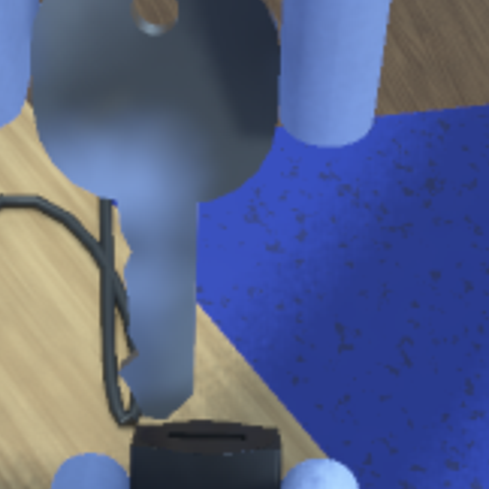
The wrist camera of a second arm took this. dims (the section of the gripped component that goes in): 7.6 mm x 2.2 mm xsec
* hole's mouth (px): (206, 436)
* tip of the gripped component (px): (156, 413)
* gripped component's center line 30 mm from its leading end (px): (156, 128)
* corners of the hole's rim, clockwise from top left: (168, 432), (245, 434), (246, 440), (167, 438)
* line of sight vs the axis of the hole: 75°
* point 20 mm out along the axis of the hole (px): (211, 239)
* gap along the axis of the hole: 2.1 mm
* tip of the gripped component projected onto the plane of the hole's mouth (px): (156, 433)
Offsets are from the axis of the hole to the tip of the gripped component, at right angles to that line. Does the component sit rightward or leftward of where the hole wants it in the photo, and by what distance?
Leftward, 5.2 mm
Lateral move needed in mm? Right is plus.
5.2 mm
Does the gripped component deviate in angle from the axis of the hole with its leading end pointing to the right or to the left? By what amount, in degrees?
0°
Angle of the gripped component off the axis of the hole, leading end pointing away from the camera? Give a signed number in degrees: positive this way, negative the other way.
18
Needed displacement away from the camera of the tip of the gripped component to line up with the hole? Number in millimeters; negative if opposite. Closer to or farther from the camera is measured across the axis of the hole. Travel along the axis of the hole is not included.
-0.9
